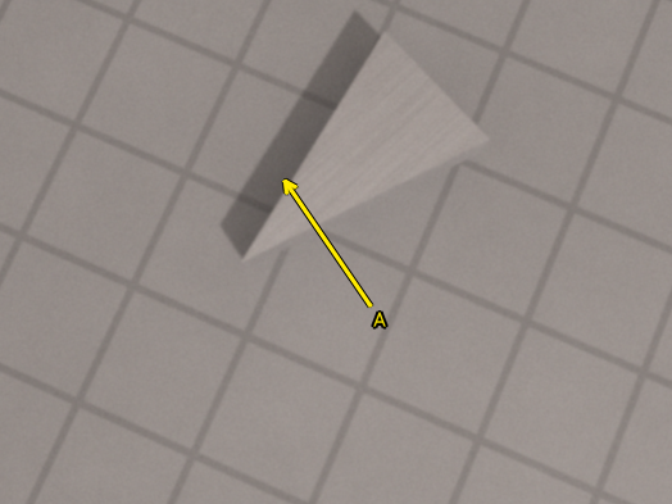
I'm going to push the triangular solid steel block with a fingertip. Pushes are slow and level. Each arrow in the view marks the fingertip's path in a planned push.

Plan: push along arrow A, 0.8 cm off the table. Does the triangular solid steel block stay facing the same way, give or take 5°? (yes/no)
no

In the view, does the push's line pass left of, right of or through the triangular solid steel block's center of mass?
Left of it

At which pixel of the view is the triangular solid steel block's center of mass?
(371, 149)

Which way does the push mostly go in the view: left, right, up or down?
up
